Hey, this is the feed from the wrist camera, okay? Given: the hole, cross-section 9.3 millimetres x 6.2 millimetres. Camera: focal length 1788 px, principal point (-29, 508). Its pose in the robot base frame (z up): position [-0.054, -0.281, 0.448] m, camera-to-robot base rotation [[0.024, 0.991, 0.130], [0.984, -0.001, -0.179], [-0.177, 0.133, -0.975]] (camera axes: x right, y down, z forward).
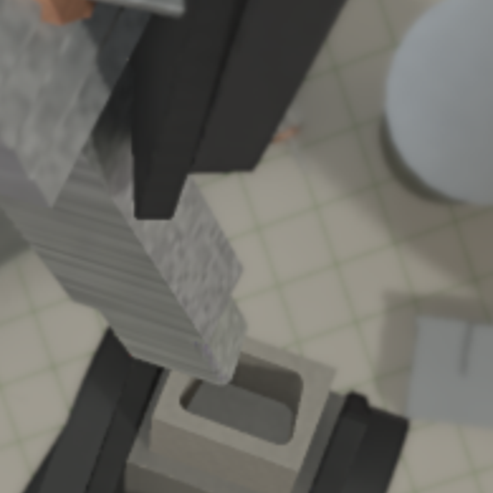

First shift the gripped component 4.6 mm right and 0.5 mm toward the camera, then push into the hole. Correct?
No. Tilt the gripped component's tail end 20° right and 4° toward the camera, pivoting on its leading end. Twist it 5° counterclockwise, as seen from its tail end. Then make that move, and slide it straight in.
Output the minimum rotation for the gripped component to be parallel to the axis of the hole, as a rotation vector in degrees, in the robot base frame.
[-18, 7, -8]
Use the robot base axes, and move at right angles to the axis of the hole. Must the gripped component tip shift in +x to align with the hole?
Yes
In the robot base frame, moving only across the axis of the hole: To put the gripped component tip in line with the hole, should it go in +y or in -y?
+y
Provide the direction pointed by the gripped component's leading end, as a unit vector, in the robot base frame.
[0.47, 0.23, -0.85]
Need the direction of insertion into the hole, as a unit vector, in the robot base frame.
[0.36, -0.10, -0.93]
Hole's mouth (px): (245, 392)
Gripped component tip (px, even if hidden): (193, 341)
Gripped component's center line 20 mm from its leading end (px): (105, 207)
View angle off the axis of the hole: 18°
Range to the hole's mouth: 14.2 cm
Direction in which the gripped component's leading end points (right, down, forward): [0.39, 0.35, 0.85]
